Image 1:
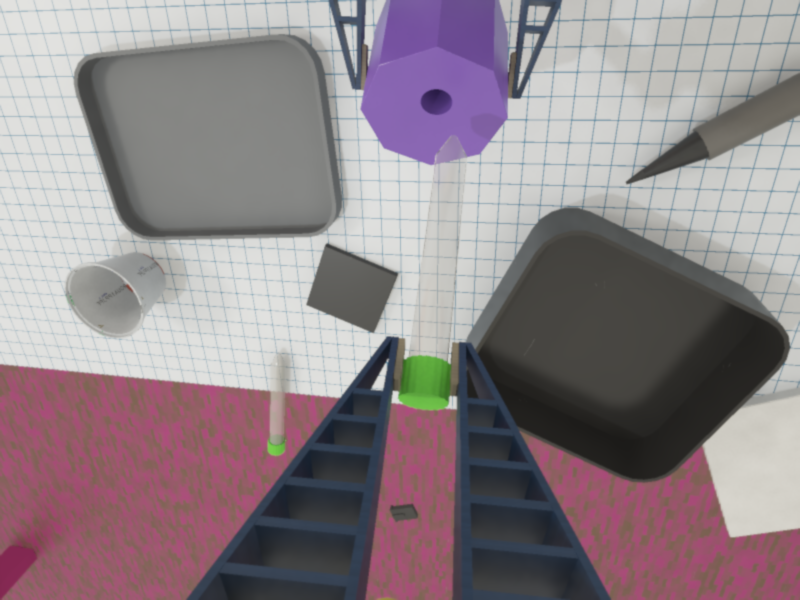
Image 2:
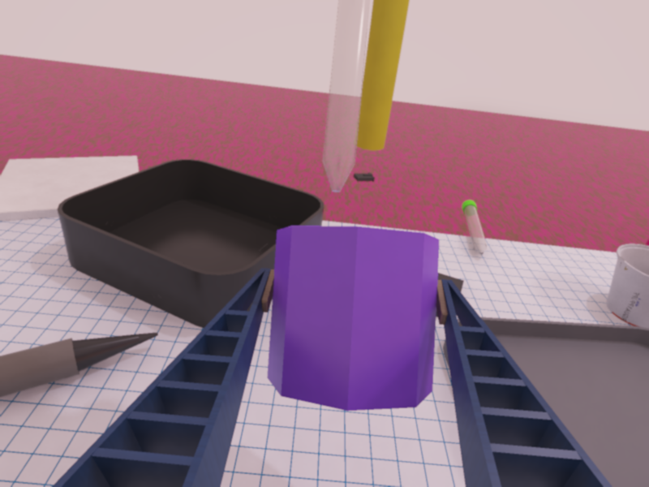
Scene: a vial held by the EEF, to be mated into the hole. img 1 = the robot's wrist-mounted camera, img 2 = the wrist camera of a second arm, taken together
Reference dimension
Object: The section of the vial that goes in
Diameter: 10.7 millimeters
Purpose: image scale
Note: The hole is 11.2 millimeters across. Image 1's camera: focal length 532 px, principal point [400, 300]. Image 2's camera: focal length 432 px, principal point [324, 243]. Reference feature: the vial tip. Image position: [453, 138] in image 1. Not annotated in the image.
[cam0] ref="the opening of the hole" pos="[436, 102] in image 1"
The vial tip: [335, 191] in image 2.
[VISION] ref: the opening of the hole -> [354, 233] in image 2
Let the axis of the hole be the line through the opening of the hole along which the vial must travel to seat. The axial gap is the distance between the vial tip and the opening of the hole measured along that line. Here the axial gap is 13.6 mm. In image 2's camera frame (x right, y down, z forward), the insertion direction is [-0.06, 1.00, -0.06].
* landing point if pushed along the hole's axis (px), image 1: [455, 110]
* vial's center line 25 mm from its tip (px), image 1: [447, 194]
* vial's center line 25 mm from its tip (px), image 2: [343, 116]
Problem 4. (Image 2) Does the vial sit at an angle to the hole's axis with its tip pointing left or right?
left
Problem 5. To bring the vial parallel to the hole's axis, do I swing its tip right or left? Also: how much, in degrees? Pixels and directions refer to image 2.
2° right
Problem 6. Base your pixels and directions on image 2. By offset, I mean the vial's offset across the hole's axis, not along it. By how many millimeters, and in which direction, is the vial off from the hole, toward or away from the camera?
3.2 mm away from the camera
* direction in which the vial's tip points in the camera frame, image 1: [0.13, -0.87, 0.48]
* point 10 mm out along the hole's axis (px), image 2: [356, 201]
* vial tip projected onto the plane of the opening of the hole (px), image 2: [333, 232]
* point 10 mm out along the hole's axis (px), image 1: [434, 122]
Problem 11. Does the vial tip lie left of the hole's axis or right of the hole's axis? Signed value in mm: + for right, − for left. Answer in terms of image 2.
-6.8
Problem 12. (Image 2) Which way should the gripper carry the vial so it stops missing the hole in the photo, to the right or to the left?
It should carry it to the right.
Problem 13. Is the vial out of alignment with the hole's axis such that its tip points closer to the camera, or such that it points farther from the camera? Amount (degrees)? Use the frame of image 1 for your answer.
0°
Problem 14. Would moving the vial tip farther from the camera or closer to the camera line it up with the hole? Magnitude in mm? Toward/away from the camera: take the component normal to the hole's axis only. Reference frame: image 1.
3.0 mm closer
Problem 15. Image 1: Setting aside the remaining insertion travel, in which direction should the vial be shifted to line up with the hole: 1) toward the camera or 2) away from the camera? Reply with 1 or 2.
1
